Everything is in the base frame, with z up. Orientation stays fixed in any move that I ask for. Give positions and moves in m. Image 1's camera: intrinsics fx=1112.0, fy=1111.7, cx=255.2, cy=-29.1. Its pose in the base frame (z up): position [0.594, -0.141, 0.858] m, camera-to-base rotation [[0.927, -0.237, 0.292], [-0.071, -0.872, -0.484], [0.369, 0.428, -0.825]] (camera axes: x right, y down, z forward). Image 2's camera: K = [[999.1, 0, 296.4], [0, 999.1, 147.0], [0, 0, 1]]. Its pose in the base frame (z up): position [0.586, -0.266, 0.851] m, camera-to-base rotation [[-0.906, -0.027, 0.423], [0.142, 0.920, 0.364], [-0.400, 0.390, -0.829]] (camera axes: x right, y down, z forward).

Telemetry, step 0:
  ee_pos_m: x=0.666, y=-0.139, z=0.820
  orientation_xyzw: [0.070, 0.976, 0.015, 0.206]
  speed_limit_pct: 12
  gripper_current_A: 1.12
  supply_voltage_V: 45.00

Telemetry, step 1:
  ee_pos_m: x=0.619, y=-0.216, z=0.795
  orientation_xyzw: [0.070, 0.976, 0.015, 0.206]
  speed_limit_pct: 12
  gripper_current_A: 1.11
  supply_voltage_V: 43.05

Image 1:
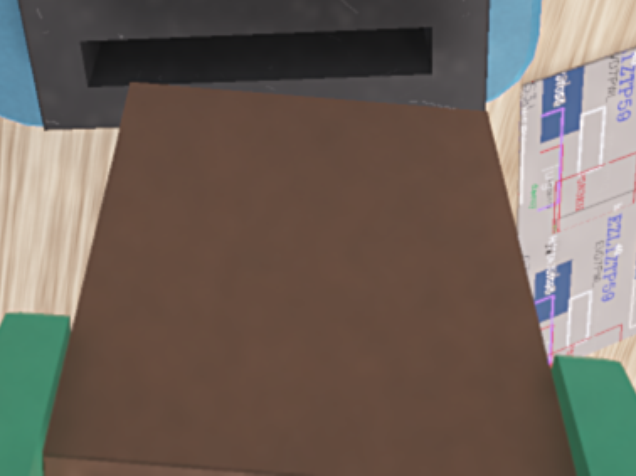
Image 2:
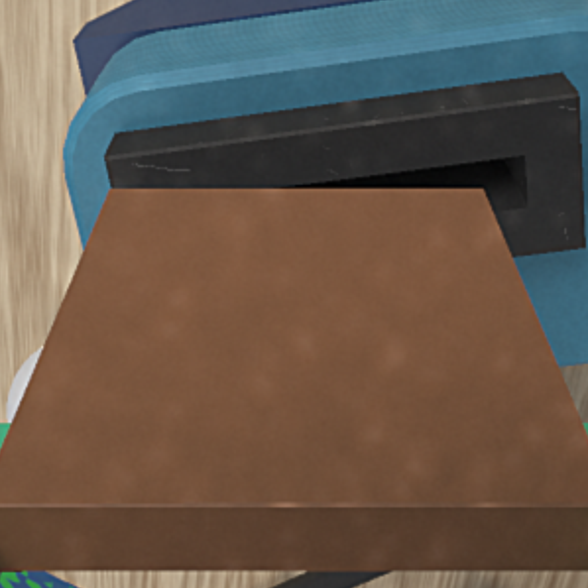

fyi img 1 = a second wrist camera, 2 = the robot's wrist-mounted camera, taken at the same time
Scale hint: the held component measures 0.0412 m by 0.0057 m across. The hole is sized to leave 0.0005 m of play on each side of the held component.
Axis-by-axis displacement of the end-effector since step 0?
x=-0.047, y=-0.077, z=-0.025

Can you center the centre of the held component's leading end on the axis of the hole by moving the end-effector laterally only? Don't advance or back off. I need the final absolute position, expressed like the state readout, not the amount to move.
x=0.614, y=-0.213, z=0.793
